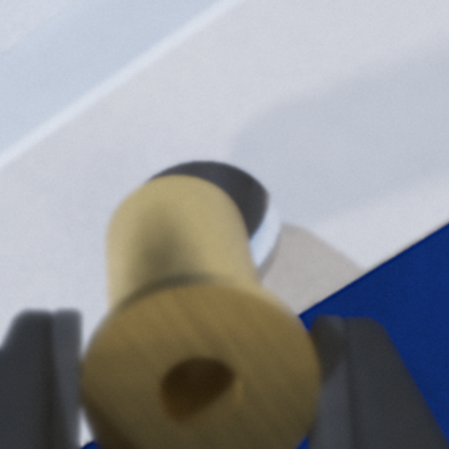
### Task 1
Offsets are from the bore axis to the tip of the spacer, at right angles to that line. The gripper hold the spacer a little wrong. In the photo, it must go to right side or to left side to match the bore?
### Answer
Right side
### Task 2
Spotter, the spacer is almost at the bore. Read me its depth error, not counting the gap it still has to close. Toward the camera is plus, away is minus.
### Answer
+3 mm
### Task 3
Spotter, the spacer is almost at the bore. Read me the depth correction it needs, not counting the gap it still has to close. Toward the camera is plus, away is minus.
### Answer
-3 mm
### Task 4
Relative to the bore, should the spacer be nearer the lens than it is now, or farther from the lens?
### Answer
Farther
